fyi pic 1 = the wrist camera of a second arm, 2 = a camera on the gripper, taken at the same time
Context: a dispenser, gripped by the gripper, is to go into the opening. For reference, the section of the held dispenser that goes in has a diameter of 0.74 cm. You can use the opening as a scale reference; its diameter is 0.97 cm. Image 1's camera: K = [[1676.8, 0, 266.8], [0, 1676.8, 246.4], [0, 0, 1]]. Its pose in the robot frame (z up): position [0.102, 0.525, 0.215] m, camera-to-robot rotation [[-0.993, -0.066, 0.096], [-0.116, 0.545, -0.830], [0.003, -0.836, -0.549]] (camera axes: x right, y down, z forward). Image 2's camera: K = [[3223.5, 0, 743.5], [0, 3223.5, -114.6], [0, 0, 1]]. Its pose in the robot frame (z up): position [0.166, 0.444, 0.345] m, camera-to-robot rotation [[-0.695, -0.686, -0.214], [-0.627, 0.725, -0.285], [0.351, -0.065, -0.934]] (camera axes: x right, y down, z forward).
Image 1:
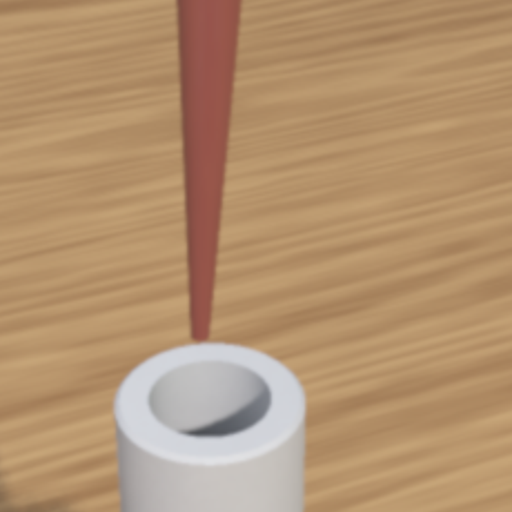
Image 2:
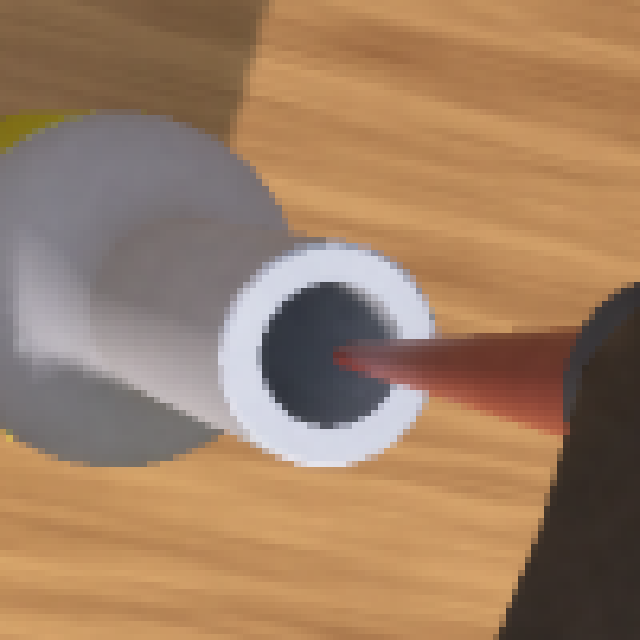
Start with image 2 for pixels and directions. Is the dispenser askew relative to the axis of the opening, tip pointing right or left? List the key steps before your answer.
Tip at [344, 355]
30 mm back along its center line: [506, 374]
If it were straight, that would be at [469, 393]
The difference has a component of 37.0 px right
At about 17.11 px/mm, that's 37.0 / 17.11 = 2.2 mm
Its tail end leans asin(2.2 / 30) = 4° that way, so its tip points left
=> Left
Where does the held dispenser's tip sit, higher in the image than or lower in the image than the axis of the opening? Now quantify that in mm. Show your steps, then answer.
Tip at [344, 355], opening at [331, 354]
Gap along the axis ≈ 6.0 mm
Pushed straight in, it lands at [323, 348]
Its miss has a component of 5.6 px up in the image
Scale that way ≈ 15.1 px/mm
Offset = 5.6 / 15.1 = 0.4 mm
=> 0.4 mm higher
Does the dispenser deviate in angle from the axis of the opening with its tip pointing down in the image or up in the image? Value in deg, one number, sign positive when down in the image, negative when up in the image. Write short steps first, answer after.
Tip at [344, 355]
30 mm back along its center line: [506, 374]
If it were straight, that would be at [469, 393]
The difference has a component of 17.8 px up in the image
At about 17.88 px/mm, that's 17.8 / 17.88 = 1.0 mm
Its tail end leans asin(1.0 / 30) = 2° that way, so its tip points down in the image
=> 2
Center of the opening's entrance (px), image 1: [210, 398]
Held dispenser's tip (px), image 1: [200, 336]
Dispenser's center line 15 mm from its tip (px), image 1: [204, 160]
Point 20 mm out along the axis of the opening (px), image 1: [205, 179]
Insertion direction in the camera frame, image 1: [0.00, 0.84, 0.55]
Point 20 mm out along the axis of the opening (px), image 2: [407, 377]
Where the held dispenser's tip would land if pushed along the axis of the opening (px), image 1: [201, 398]
